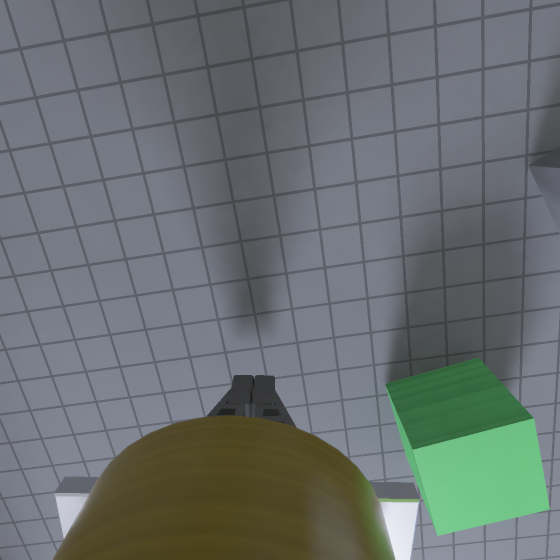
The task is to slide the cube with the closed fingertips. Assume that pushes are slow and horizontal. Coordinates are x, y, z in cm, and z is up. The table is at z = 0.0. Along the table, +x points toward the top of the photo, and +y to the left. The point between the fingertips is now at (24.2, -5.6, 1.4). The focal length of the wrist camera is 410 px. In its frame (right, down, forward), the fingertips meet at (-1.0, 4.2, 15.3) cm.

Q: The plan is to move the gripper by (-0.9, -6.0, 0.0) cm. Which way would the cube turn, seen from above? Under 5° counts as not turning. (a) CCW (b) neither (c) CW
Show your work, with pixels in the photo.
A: The push goes from (254, 390) to (413, 412).
In the photo, it goes mostly right.
The center of mass is at (459, 440). Projected to the push's height, it's at (453, 430).
The push's line passes above the center of mass.
Pushing right, above the center of mass, turns it clockwise.
Answer: c
